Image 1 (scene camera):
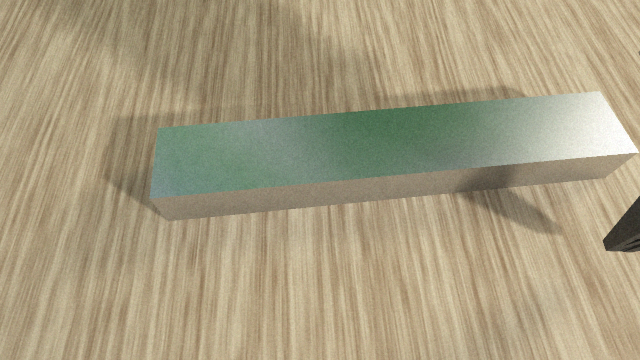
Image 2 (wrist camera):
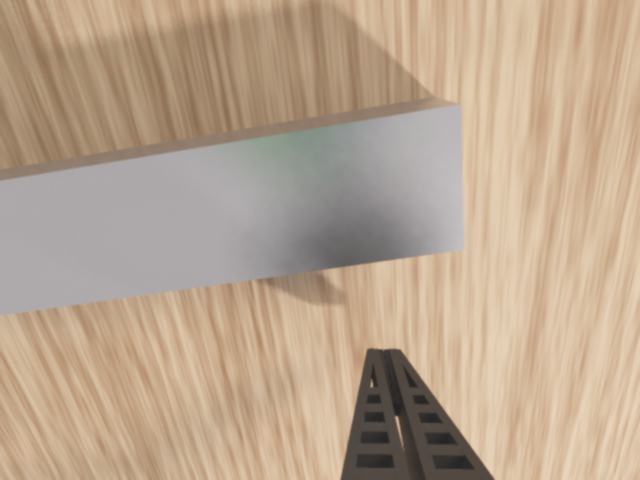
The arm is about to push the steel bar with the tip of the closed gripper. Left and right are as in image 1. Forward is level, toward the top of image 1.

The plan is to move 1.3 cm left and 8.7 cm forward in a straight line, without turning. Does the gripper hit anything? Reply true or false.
true
